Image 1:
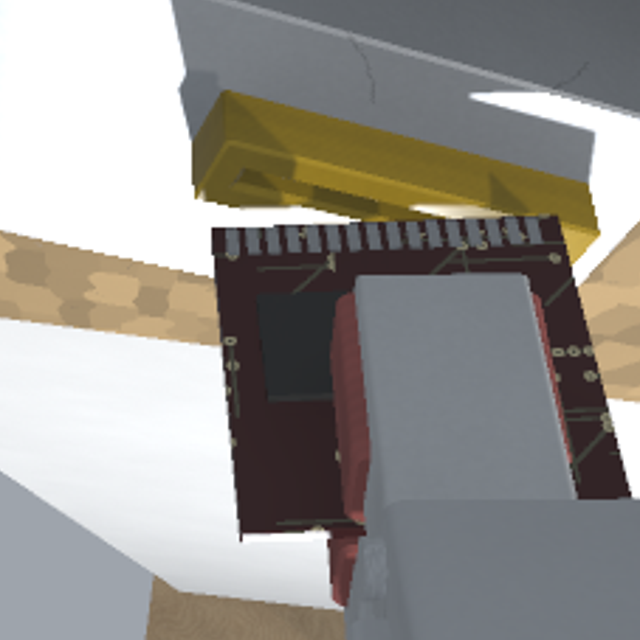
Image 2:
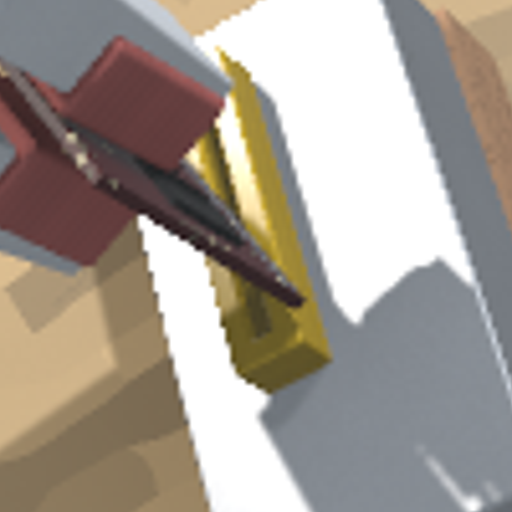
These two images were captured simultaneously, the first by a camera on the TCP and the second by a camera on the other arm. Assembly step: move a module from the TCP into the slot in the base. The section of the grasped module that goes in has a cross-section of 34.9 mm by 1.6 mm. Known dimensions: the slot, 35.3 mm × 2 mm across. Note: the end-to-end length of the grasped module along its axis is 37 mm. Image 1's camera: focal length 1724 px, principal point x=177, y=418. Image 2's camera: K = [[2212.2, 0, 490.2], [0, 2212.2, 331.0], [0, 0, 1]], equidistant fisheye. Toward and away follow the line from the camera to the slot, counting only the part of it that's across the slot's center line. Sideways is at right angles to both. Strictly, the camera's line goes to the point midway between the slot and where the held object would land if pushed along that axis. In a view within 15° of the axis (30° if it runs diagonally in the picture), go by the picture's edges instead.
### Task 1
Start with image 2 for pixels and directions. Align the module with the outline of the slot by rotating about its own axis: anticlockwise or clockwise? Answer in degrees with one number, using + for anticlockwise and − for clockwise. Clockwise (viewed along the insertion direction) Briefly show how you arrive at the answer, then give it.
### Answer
Across its leading end, its midline runs from x=218, y=218 to x=228, y=207
Matched to the slot, that would run from x=217, y=216 to x=229, y=209
So it's rolled about 21° anticlockwise
So: -21

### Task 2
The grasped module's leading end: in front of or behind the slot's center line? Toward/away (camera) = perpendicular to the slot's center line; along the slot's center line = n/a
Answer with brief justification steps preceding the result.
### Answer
Image 2: leading end at x=223, y=213, slot at x=225, y=202
Image 1: leading end at x=384, y=225, slot at x=401, y=218
Let g be the gap along the axis, d the offset away from image 2's camera, and s the offset downward in image 2
s ≈ 1.0 mm
In image 2 it looks -0.5 mm out along the axis: 0.65 g + 0.76 d = -0.5
In image 1 it looks -1.8 mm across the axis (right is positive): 1.0 d + 0.04 s = -1.8
Solving: g = 1.4 mm, d = -1.8 mm
So: In front

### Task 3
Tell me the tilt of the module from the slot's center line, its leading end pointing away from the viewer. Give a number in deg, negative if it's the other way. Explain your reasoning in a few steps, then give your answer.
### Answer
Leading end at x=223, y=213
30 mm back along its center line: x=60, y=107
If it were straight, that would be at x=71, y=100
The difference has a component of 4.8 px away from the viewer
At about 6.8 px/mm, that's 4.8 / 6.8 = 0.7 mm
Its tail end leans asin(0.7 / 30) = 1° that way, so its leading end points toward the viewer
So: -1

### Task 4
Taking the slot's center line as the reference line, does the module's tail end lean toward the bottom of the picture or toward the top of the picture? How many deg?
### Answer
Down, 2 degrees

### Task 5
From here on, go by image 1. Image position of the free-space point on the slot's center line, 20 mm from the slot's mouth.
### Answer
x=426, y=379

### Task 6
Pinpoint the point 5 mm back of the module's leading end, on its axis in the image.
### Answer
x=390, y=262

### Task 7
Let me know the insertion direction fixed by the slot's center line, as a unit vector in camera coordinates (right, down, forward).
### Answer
[-0.04, -0.83, 0.56]

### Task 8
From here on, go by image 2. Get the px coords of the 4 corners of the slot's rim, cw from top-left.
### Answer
x=186, y=87, x=200, y=79, x=267, y=328, x=252, y=336

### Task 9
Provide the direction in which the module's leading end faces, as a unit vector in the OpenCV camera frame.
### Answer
[0.47, 0.32, 0.82]

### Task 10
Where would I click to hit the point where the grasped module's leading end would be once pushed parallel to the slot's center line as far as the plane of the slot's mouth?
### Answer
x=230, y=217

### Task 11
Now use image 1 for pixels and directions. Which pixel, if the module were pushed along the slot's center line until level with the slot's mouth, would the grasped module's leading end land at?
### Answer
x=382, y=214

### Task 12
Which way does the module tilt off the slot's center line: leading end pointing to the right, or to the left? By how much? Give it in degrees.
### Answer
Left, 1 degree

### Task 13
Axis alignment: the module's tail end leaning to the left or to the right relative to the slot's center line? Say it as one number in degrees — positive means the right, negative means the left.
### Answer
1
